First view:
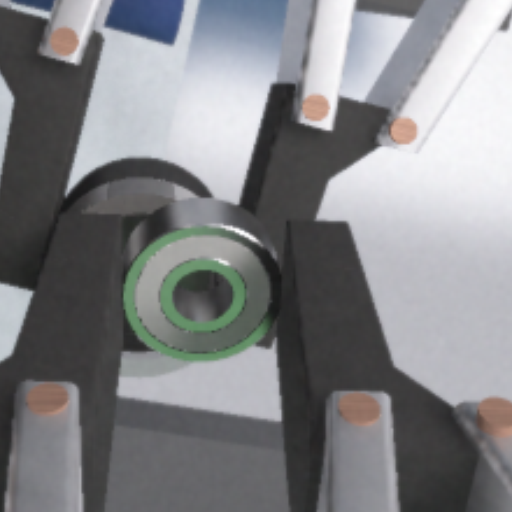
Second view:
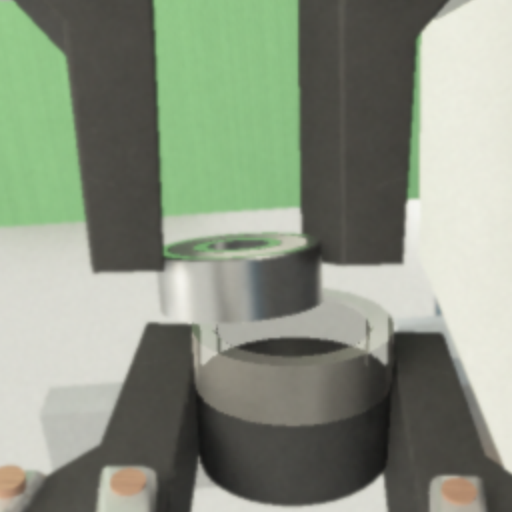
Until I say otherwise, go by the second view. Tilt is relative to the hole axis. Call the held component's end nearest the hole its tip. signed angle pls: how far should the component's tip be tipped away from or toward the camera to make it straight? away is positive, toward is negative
+9.5°

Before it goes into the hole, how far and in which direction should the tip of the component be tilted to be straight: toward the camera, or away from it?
9.5° away from the camera

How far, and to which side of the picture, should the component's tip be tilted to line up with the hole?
2.8° to the left

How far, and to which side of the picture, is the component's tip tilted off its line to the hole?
2.8° to the right

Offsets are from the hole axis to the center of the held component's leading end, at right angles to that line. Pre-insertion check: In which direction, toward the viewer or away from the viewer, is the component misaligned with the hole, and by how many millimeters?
Toward the viewer, 7.8 mm

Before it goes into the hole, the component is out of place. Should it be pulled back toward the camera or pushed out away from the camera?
Pushed out

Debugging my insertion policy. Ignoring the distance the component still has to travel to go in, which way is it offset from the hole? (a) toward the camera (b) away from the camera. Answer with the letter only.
a

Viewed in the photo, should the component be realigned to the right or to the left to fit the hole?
Right

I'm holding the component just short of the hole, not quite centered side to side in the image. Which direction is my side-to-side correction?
Rightward.
